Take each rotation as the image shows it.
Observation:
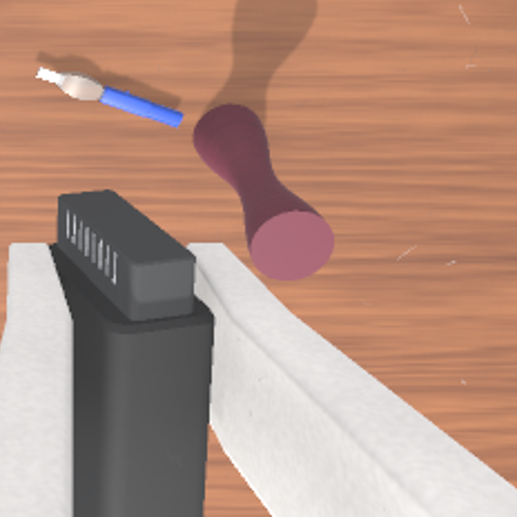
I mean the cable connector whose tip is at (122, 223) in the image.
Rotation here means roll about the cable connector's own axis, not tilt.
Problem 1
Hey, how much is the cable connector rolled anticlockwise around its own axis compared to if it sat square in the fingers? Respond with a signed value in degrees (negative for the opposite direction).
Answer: 15
